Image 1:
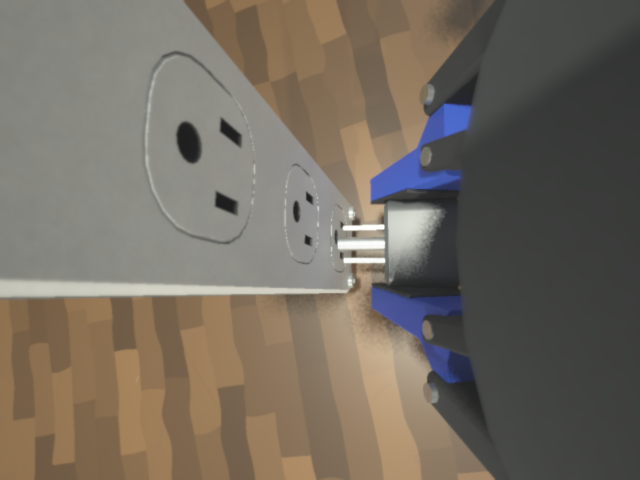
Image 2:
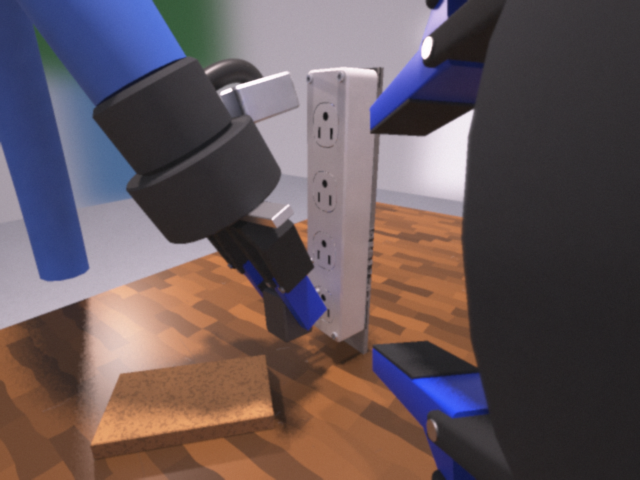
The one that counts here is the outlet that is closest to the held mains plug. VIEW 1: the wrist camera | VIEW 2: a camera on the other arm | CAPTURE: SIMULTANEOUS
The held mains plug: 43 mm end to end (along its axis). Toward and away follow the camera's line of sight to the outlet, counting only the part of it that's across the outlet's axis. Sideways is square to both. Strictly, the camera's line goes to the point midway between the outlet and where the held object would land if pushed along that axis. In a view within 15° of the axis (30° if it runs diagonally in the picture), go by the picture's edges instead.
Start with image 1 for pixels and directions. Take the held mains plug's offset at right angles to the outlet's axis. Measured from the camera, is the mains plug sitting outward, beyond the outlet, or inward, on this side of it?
Inward

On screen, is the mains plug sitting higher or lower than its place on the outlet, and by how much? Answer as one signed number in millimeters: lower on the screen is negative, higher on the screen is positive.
-2.1 mm
